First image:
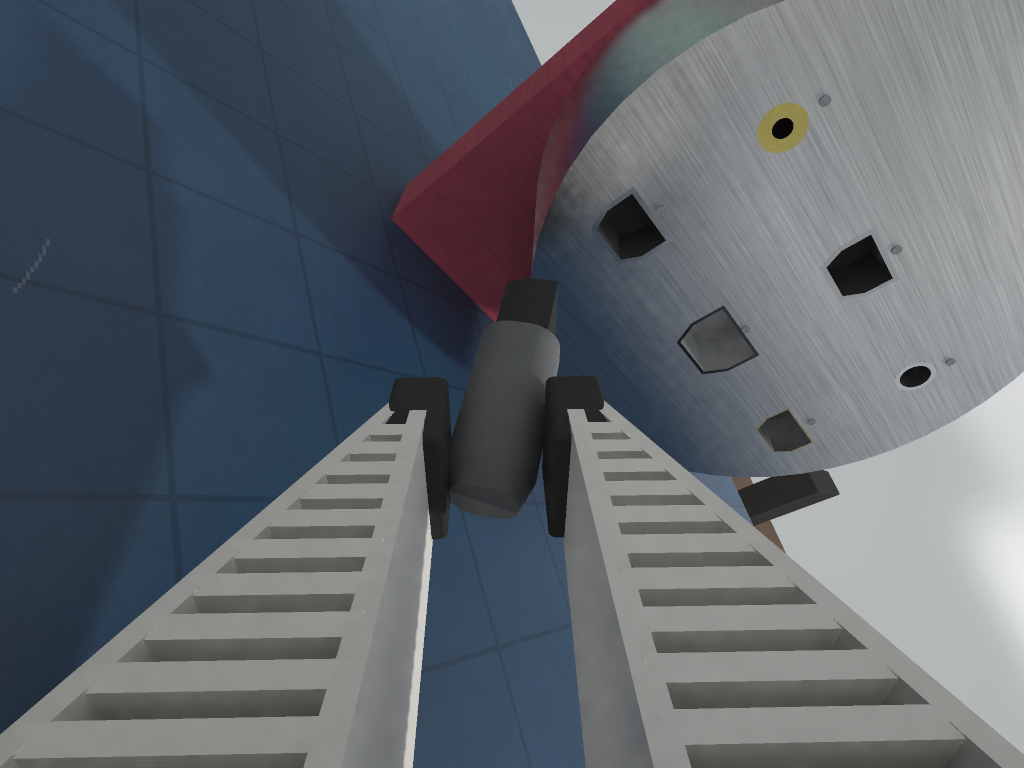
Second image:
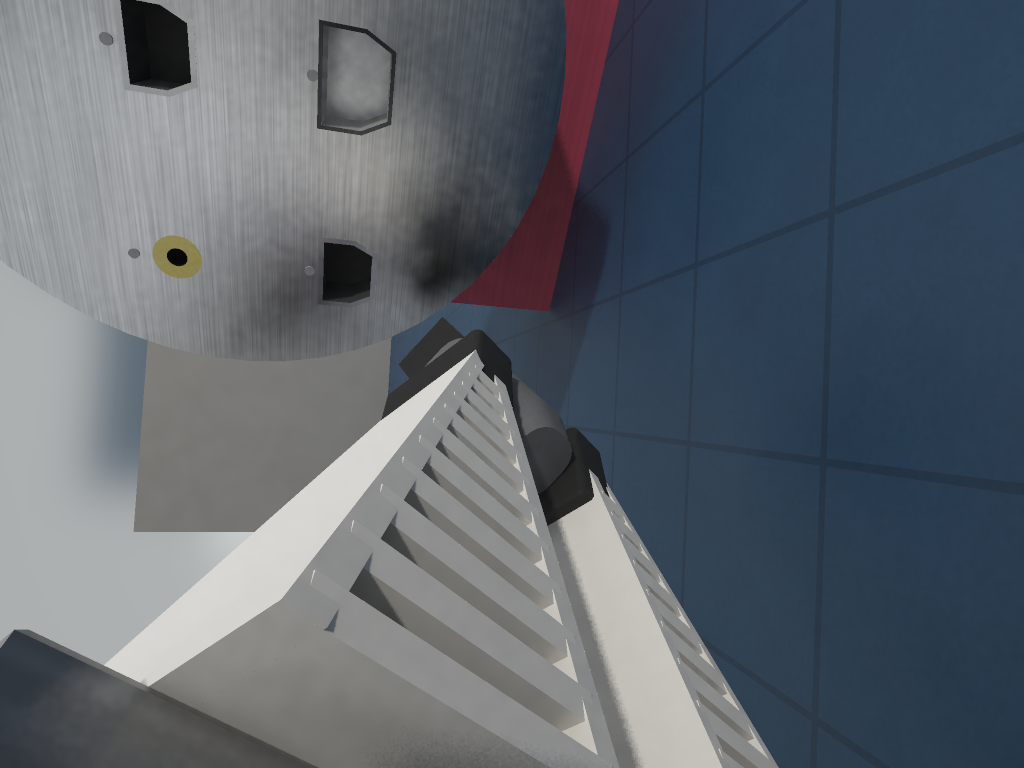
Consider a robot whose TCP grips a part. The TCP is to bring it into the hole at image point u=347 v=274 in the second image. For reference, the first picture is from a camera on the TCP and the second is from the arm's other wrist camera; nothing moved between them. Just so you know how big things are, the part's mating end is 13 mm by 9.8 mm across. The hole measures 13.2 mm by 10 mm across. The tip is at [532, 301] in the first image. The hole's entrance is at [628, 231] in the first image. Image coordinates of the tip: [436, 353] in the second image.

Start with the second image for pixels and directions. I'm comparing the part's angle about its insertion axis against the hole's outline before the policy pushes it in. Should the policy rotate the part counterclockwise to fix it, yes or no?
Yes.
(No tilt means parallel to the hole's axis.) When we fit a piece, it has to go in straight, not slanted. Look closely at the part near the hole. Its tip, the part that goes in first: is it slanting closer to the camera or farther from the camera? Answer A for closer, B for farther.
B
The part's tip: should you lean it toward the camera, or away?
toward
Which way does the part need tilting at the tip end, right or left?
Right
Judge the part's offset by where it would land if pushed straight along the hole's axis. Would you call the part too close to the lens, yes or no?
No
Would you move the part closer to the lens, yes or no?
Yes
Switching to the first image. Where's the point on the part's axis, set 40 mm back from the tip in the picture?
[488, 485]
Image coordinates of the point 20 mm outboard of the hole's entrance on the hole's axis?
[638, 281]
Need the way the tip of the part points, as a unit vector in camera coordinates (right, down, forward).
[0.19, -0.81, 0.56]
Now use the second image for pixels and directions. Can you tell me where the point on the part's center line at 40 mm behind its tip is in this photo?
[527, 452]
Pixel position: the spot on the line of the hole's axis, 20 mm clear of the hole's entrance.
[342, 311]
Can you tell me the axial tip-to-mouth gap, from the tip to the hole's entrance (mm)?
18.8 mm
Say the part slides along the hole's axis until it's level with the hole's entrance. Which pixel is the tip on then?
[429, 315]
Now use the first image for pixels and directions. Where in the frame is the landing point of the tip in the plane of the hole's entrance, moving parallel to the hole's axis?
[535, 253]
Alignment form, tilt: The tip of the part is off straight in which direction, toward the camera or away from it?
The tip is off straight by 13.2° toward the camera.
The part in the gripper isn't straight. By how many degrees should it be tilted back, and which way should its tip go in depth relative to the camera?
13.2°, tip away from the camera
